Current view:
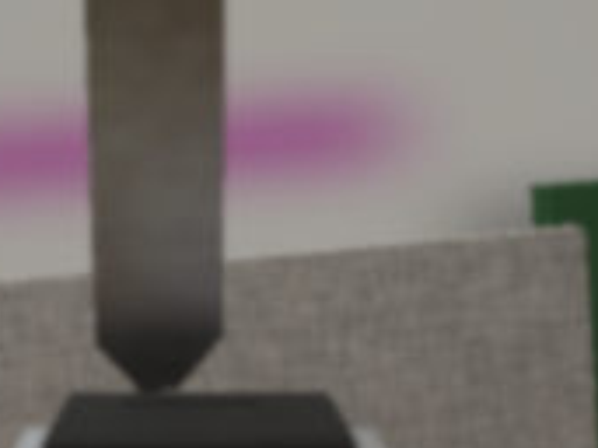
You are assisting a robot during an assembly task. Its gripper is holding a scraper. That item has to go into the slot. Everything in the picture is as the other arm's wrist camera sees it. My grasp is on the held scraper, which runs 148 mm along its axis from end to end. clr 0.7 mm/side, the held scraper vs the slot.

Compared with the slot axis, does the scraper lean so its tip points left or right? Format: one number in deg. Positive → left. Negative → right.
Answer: 0
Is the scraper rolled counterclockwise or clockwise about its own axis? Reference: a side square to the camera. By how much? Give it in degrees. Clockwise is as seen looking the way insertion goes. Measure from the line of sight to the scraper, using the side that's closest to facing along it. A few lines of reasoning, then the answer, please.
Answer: Across its tip, its midline runs from [140, 391] to [178, 388]
Square to the camera, that would run from [140, 390] to [178, 390]
So it's rolled about 7° counterclockwise
Answer: counterclockwise, 7°
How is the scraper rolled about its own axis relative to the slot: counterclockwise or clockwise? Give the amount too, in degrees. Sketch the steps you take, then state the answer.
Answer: Across its tip, its midline runs from [140, 391] to [178, 388]
Matched to the slot, that would run from [140, 390] to [178, 390]
So it's rolled about 10° counterclockwise
Answer: counterclockwise, 10°
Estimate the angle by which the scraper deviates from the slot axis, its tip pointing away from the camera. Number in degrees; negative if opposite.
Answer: +17
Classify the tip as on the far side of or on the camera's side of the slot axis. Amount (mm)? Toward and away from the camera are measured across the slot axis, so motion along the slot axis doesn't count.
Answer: Hard to tell from this view: somewhere between 4.0 mm to the camera's side and 6.0 mm to the far side. A closer look or another angle would help.
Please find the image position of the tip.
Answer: [159, 390]
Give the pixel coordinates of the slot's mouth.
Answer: [190, 402]
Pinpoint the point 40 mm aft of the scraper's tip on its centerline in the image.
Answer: [156, 117]
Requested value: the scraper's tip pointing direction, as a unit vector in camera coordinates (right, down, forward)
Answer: [0.00, 0.94, 0.33]
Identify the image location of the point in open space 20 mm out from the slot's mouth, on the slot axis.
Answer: [189, 263]
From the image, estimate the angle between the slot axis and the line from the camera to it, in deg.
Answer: 78°
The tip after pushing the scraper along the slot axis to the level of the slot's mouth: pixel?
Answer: [159, 404]
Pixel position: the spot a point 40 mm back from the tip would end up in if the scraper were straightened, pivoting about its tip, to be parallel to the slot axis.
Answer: [159, 108]
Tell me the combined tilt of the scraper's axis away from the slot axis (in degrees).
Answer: 17°
